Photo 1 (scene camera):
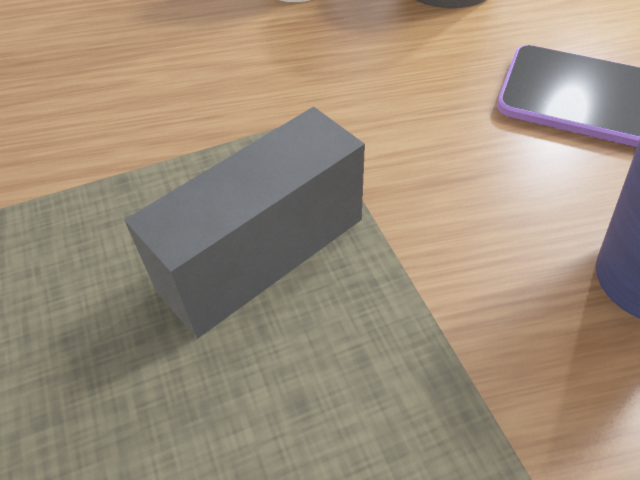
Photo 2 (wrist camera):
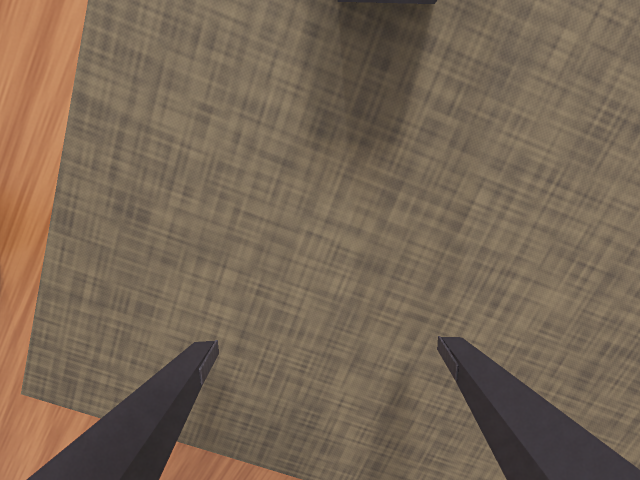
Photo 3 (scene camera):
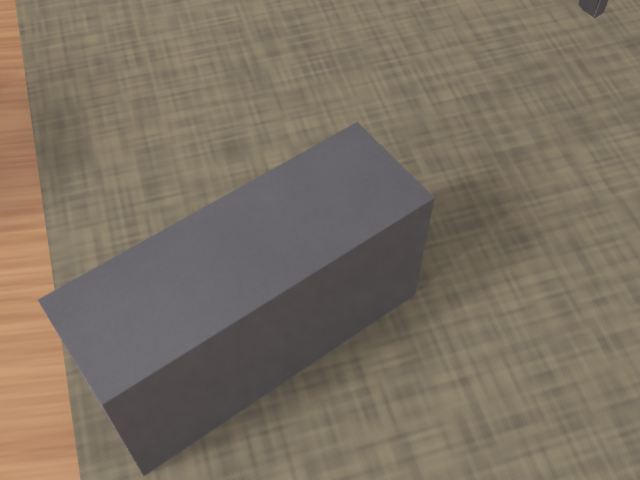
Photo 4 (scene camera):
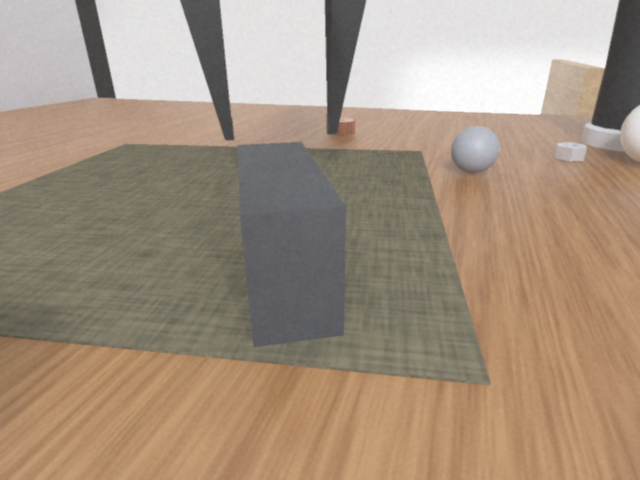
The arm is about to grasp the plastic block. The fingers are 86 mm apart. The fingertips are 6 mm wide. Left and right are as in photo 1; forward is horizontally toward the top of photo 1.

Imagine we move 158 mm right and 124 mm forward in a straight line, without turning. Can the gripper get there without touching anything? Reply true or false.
true
